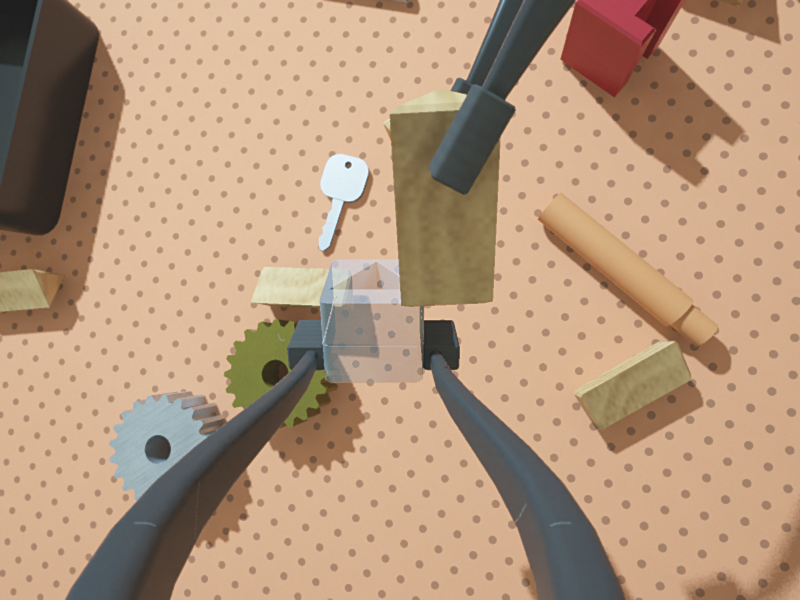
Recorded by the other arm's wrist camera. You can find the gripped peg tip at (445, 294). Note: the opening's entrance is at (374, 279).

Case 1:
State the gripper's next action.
Swing the gripped peg's tail end 3 deg to the right and 6 deg further from the camera, pivoting on its tip. Move the gripped peg 18 mm to the left and 17 mm further from the camera. Then push it straight in.
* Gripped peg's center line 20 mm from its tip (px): (444, 217)
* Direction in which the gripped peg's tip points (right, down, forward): [0.05, 0.85, 0.52]
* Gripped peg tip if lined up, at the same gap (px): (374, 267)
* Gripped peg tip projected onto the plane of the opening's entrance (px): (444, 307)
